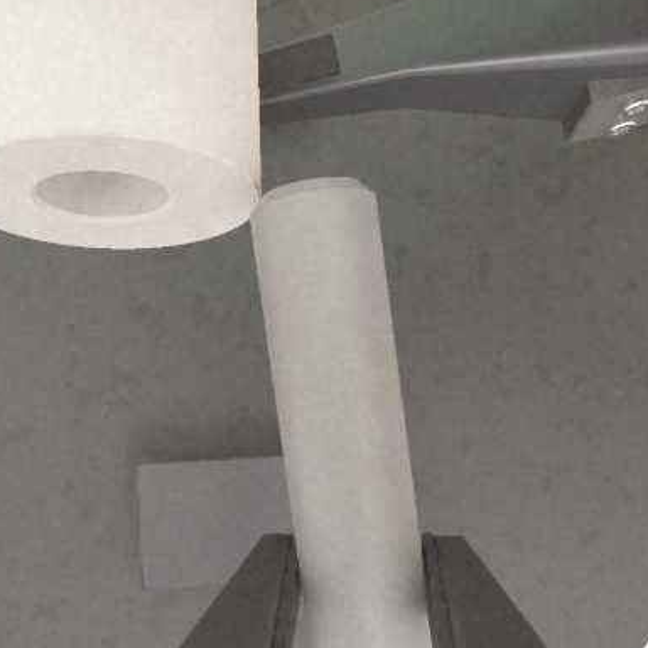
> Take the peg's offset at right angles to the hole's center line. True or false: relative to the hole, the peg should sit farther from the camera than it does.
True
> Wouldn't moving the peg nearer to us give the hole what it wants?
No
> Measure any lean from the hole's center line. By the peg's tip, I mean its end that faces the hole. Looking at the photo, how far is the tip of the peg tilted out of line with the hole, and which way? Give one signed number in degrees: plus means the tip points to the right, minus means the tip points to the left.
-7.1°
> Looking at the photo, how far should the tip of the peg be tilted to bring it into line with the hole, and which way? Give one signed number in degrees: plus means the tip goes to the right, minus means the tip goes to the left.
7.1°
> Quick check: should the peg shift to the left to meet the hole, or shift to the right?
It should shift to the left.
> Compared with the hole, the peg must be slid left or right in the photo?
Left
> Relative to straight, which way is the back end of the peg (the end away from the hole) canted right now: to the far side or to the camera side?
Far side
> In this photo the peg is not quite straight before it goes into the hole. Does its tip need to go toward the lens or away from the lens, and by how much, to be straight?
Away from the lens, 6.7°
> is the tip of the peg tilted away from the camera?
no
